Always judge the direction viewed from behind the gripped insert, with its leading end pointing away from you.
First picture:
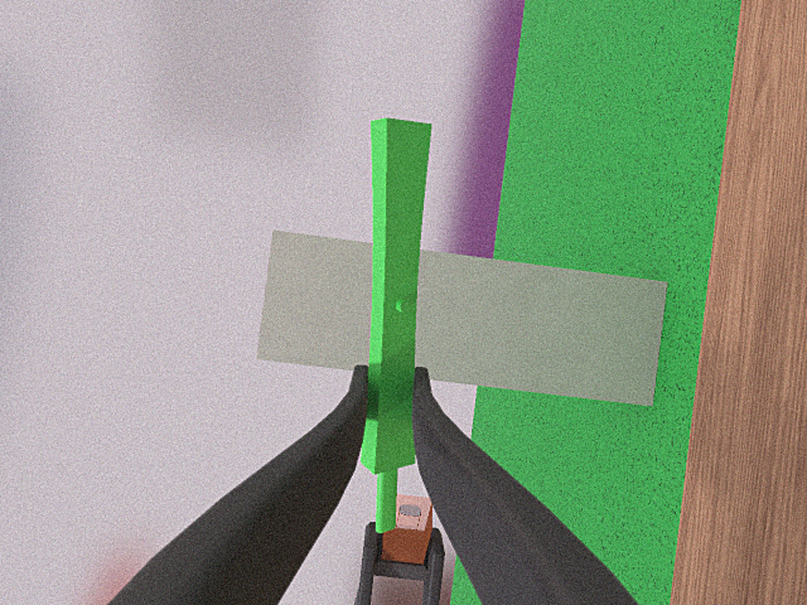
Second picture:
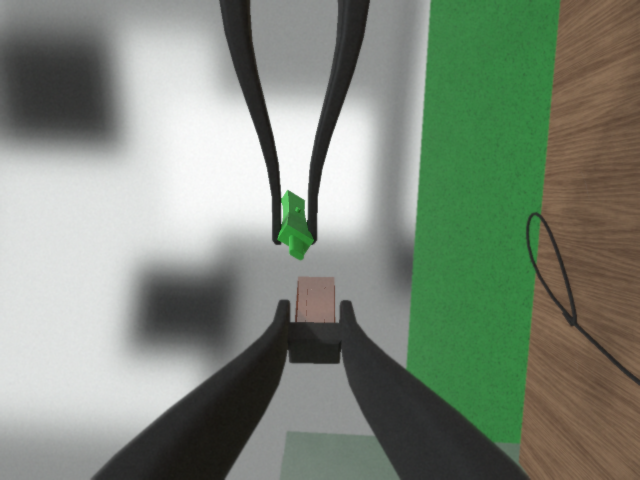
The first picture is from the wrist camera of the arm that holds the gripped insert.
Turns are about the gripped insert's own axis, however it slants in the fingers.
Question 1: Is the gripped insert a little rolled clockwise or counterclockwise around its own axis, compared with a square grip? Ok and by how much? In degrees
Counterclockwise, 32°
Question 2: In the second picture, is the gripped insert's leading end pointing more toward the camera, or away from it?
Toward
